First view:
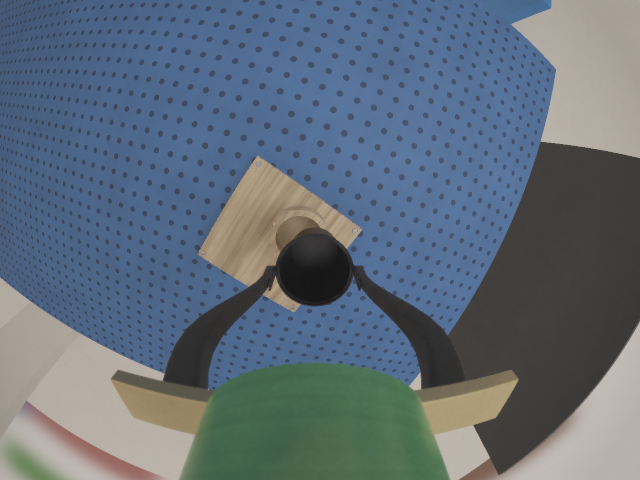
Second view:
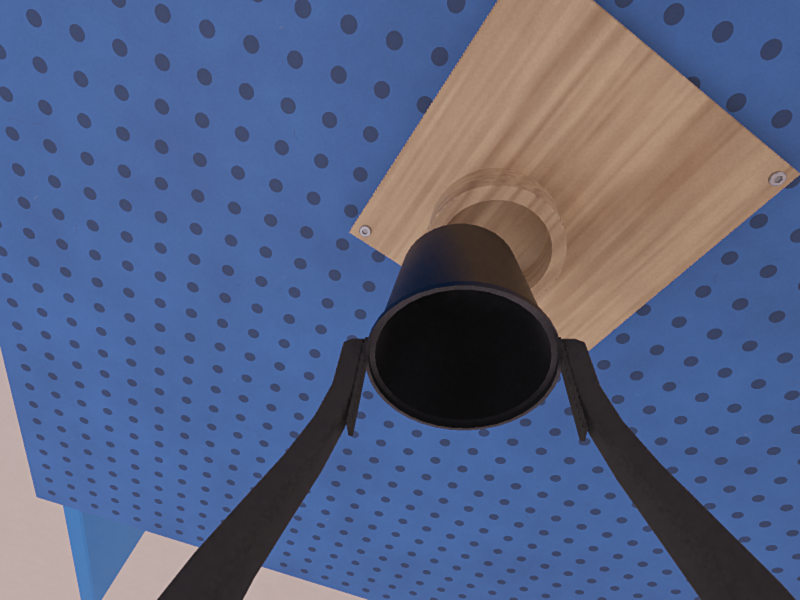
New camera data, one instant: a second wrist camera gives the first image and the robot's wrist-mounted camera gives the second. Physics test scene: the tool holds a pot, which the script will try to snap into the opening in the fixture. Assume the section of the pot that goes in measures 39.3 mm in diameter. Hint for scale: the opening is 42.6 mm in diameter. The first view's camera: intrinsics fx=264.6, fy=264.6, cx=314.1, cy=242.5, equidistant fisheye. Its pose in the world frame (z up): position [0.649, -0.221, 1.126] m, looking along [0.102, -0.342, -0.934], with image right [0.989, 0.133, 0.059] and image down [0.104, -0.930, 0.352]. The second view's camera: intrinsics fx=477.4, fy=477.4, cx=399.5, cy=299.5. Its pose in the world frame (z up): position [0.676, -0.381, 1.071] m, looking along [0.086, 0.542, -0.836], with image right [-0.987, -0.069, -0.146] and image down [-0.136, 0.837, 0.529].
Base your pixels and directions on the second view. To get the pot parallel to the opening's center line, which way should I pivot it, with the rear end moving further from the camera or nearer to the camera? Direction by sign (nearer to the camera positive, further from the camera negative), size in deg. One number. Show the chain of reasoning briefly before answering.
If it were straight, the pot would be seen about 29° from end-on
It's seen about 33° from end-on
Its rear end leans 33 - 29 = 4° further from the camera, so its leading end points nearer to the camera
So: 4
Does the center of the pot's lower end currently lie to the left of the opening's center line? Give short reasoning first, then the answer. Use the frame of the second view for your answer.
Leading end at [458, 275], opening at [493, 253]
Gap along the axis ≈ 21.8 mm
Pushed straight in, it lands at [461, 247]
Its miss has a component of 32.7 px to the left
Scale that way ≈ 2.66 px/mm
Offset = 32.7 / 2.66 = 12.3 mm
So: yes
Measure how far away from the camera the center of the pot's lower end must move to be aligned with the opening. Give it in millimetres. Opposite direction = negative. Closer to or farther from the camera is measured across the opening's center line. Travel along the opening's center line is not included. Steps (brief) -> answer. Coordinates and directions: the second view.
The second view: leading end at [458, 275], opening at [493, 253]
The first view: leading end at [314, 250], opening at [299, 239]
Let g be the gap along the axis, d the offset away from the second view's camera, and s the offset to the right in the second view
s ≈ -12.3 mm
In the second view it looks 6.8 mm out along the axis: 0.45 g + 0.89 d + 0.07 s = 6.8
In the first view it looks 9.6 mm out along the axis: 0.34 g - 0.94 d + 0.01 s = 9.6
Solving: g = 21.9 mm, d = -2.4 mm
So: 2.4
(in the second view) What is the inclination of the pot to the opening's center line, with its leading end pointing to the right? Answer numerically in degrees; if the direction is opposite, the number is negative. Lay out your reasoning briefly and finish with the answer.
Leading end at [458, 275]
30 mm back along its center line: [460, 330]
If it were straight, that would be at [454, 325]
The difference has a component of 6.1 px to the right
At about 3.45 px/mm, that's 6.1 / 3.45 = 1.8 mm
Its rear end leans asin(1.8 / 30) = 3° that way, so its leading end points to the left
So: -3
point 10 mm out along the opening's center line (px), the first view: [299, 243]
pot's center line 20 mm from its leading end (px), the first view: [314, 259]
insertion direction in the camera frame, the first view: [-0.06, -0.35, 0.93]
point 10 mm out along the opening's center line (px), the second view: [494, 265]
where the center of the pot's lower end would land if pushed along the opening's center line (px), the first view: [313, 241]
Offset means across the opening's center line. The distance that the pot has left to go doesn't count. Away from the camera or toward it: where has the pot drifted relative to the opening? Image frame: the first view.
Away from it
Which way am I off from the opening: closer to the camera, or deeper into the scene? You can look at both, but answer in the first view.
Deeper into the scene.
